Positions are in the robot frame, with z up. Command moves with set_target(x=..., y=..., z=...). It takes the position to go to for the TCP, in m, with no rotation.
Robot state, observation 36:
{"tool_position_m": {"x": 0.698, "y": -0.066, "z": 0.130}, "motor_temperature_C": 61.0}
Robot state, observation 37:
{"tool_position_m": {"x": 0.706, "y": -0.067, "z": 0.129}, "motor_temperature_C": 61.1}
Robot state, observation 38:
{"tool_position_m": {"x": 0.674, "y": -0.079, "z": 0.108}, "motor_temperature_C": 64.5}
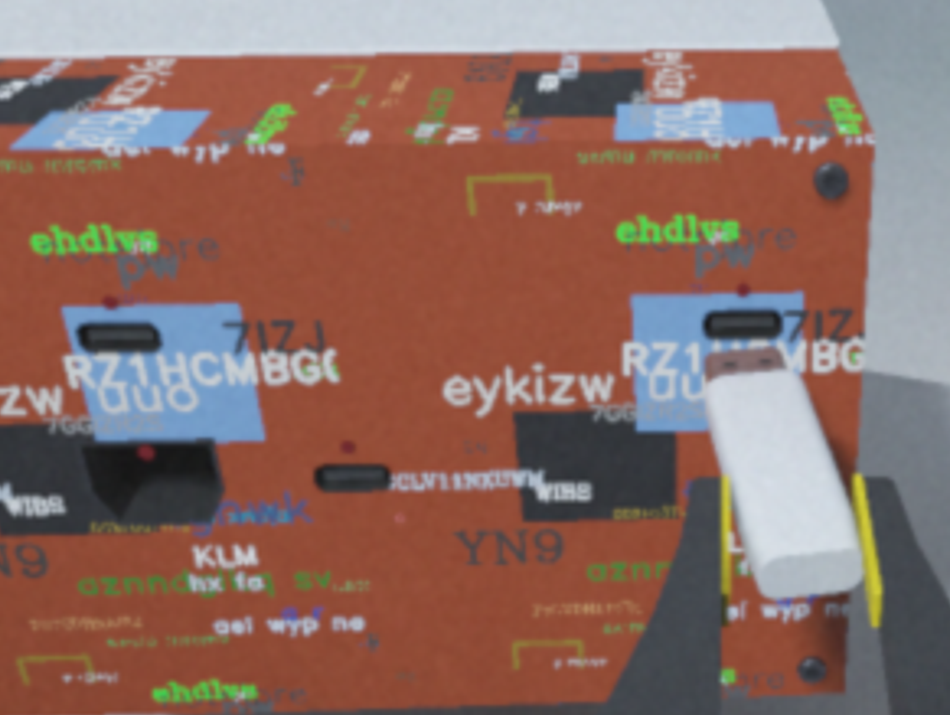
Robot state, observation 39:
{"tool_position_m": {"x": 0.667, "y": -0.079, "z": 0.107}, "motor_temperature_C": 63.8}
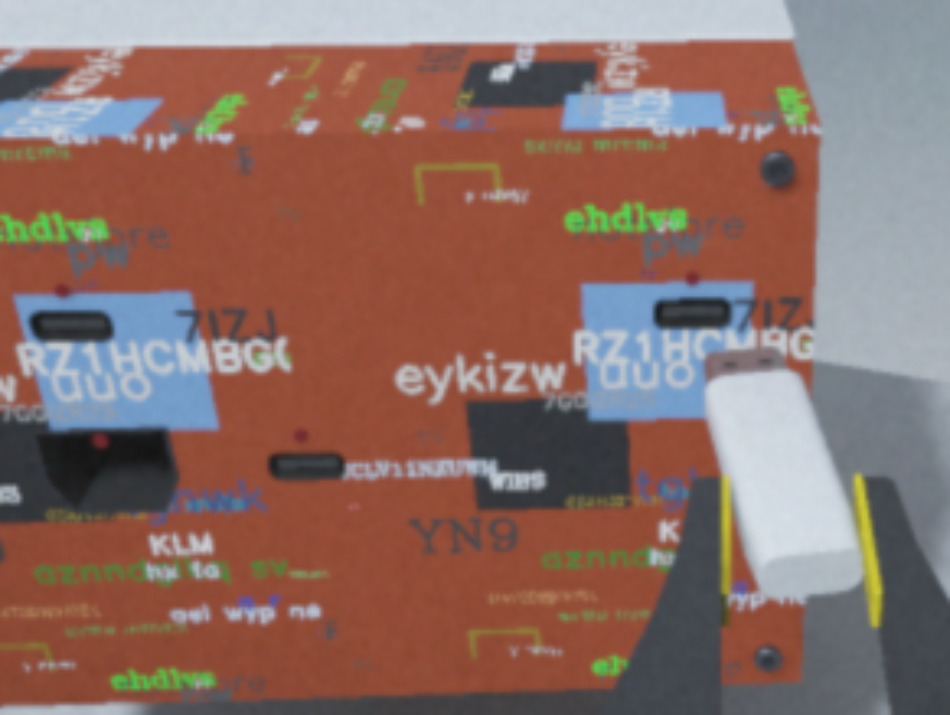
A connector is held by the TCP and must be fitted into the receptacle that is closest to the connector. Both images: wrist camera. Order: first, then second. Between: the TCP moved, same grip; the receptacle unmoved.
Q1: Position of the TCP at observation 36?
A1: {"x": 0.698, "y": -0.066, "z": 0.130}
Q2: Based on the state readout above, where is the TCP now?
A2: {"x": 0.667, "y": -0.079, "z": 0.107}
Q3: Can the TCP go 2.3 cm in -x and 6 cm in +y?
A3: set_target(x=0.644, y=-0.019, z=0.107)
